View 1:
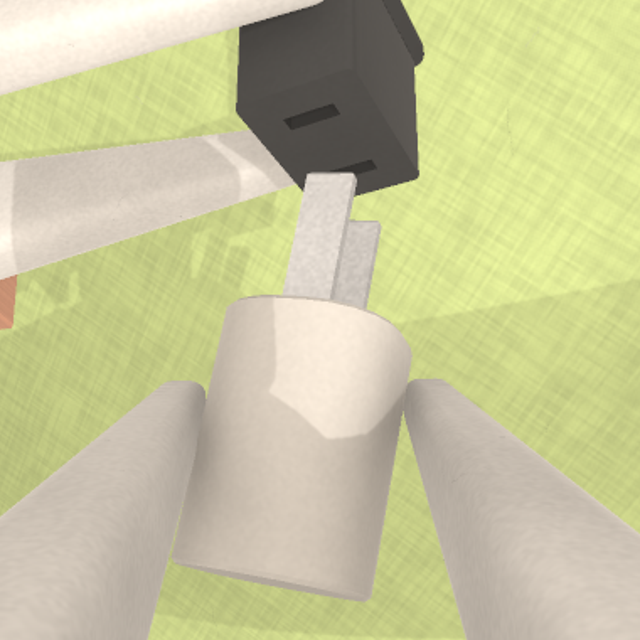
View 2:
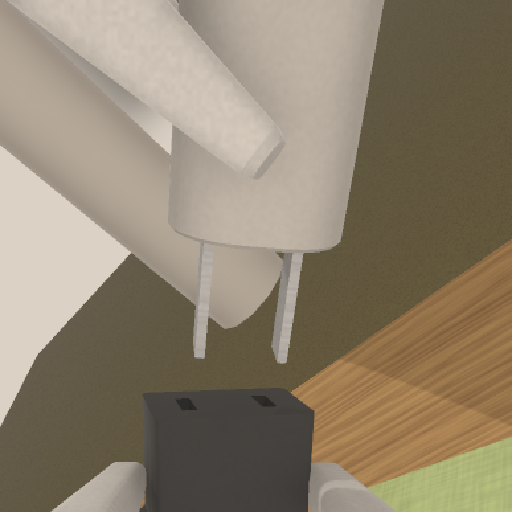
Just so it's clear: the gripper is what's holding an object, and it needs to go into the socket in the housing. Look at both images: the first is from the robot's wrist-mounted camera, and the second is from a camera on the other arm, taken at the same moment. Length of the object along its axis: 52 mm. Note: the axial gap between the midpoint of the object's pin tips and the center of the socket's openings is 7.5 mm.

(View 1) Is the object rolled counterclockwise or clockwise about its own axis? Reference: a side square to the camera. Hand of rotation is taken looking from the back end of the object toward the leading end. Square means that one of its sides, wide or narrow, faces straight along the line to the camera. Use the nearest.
Counterclockwise
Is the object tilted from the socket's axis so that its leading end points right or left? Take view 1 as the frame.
Right
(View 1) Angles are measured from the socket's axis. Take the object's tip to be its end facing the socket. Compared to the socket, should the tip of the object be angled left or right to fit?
Left.
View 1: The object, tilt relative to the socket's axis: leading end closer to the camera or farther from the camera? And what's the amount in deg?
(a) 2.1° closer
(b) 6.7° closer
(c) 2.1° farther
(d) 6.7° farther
b
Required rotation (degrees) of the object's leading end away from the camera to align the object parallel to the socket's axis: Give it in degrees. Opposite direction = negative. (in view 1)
6.7
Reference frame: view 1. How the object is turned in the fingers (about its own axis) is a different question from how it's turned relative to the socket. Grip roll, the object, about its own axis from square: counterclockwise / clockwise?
Counterclockwise
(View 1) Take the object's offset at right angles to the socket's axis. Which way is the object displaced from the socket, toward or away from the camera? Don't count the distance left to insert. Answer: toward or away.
away
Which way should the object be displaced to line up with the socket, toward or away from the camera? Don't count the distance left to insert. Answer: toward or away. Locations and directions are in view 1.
toward
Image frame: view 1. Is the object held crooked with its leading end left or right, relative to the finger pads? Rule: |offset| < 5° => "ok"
Right
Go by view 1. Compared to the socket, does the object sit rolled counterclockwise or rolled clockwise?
Clockwise
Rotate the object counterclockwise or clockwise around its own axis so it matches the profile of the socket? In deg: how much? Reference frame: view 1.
7.8° counterclockwise
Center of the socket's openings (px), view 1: (332, 145)
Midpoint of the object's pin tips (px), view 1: (346, 199)
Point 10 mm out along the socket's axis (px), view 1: (332, 208)
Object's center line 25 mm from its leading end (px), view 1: (312, 375)
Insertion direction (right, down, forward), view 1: [0.01, -0.94, 0.35]
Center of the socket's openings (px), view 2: (225, 402)
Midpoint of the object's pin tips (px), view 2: (238, 354)
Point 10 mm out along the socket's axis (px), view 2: (226, 339)
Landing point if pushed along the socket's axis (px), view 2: (237, 400)
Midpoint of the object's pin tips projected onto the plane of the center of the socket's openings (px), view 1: (346, 152)
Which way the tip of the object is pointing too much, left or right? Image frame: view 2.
It points too much to the left.
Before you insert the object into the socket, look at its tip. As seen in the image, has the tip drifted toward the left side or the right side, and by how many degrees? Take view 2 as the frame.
The left side, 4.7 degrees
